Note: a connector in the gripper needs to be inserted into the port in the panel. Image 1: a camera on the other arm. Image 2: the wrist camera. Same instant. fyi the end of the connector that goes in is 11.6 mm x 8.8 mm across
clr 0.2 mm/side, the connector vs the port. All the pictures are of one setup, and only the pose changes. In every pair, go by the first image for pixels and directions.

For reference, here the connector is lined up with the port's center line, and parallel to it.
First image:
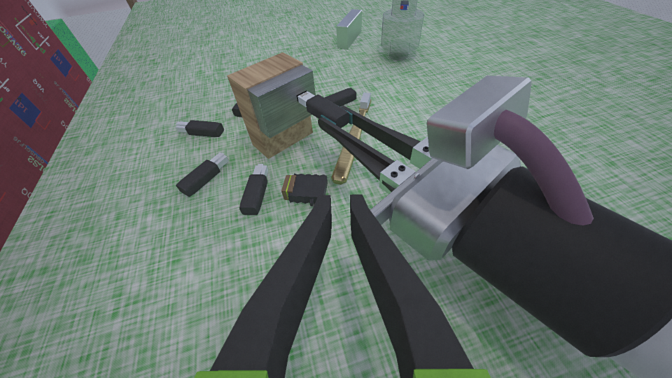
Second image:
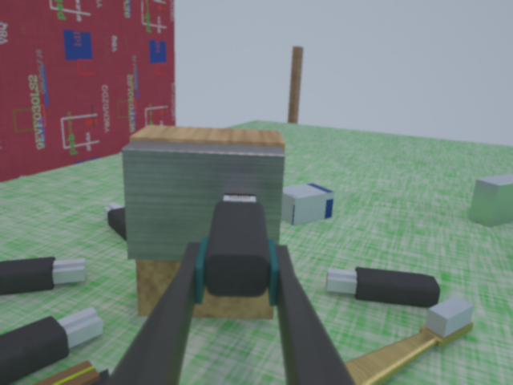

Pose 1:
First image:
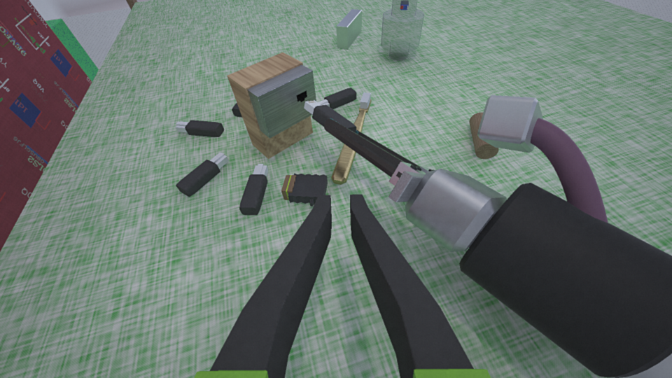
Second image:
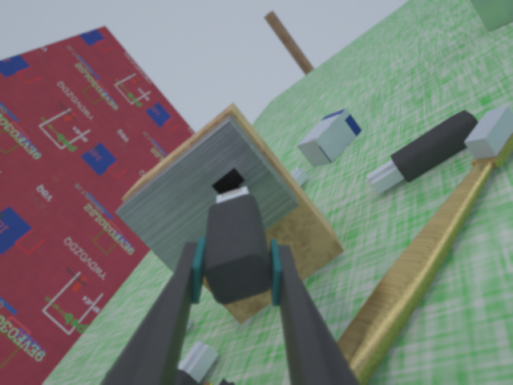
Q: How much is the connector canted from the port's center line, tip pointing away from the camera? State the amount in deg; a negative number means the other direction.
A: -3
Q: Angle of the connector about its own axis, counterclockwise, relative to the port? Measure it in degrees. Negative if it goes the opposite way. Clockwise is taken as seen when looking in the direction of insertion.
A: -20
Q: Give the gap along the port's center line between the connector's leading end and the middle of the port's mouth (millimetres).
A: 10.1 mm

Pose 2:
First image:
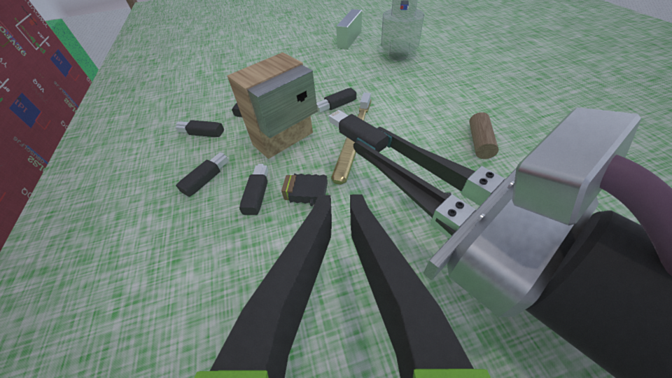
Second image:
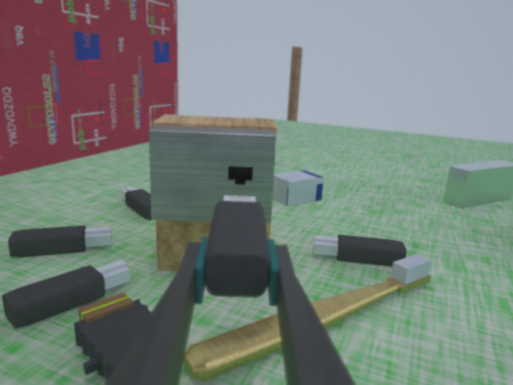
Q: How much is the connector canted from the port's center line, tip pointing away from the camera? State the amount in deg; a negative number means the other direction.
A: 0
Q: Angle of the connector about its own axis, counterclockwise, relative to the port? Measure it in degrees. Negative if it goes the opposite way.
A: 0
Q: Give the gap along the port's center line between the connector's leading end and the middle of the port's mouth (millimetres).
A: 45.4 mm
